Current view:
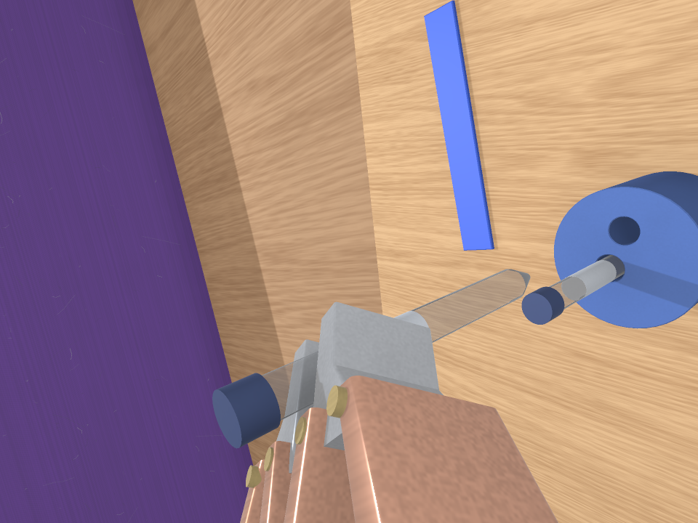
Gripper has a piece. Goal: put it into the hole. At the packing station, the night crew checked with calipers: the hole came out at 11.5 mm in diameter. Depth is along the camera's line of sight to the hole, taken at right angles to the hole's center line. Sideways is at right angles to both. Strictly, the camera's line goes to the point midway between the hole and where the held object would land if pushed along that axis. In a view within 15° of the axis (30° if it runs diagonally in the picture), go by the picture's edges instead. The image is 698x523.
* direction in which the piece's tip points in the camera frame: [0.77, -0.24, 0.60]
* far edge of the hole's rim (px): [610, 237]
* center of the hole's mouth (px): [623, 231]
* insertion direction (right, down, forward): [0.77, -0.24, 0.60]
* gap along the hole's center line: 71 mm
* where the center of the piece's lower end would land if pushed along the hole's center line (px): [625, 230]

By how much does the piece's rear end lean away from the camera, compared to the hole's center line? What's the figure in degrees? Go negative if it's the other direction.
0
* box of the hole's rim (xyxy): [608, 216, 639, 245]
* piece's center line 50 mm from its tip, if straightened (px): [414, 329]
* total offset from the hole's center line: 1 mm
